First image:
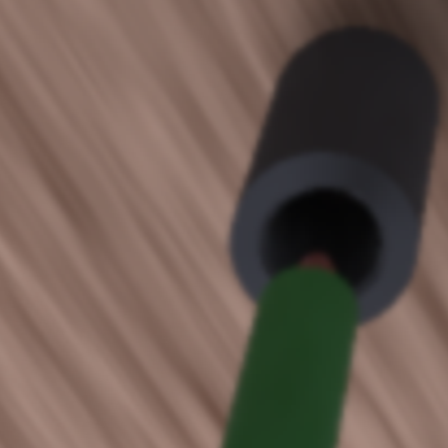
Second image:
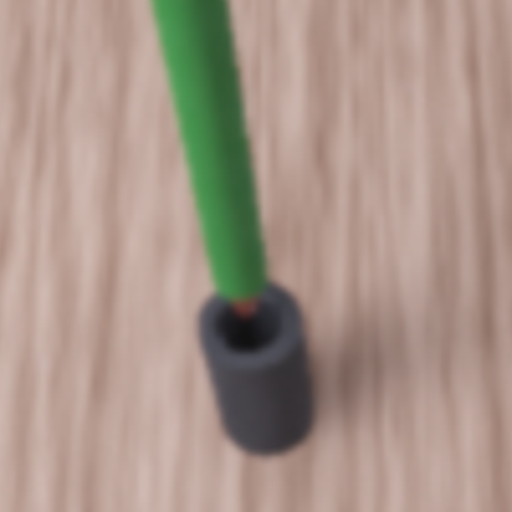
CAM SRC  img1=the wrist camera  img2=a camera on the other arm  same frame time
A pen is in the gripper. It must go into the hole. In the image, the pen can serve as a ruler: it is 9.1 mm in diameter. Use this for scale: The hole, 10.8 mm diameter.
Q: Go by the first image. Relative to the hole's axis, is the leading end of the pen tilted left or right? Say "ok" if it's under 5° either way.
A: ok

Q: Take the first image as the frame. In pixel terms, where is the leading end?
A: [320, 253]

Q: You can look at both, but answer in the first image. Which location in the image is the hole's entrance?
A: [323, 246]

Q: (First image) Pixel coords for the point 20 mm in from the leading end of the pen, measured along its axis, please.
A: [297, 361]

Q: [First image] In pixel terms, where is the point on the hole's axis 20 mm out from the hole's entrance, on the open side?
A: [297, 352]

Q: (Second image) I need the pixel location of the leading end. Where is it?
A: [248, 317]

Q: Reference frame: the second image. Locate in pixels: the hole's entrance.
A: [249, 322]

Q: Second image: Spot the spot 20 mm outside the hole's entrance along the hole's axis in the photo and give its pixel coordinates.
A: [235, 249]

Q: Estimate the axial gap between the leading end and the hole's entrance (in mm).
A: 1.5

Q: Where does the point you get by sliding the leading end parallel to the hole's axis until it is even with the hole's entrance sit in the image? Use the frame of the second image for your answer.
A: [249, 322]

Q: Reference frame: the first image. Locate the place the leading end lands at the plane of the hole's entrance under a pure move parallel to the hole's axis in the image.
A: [321, 246]
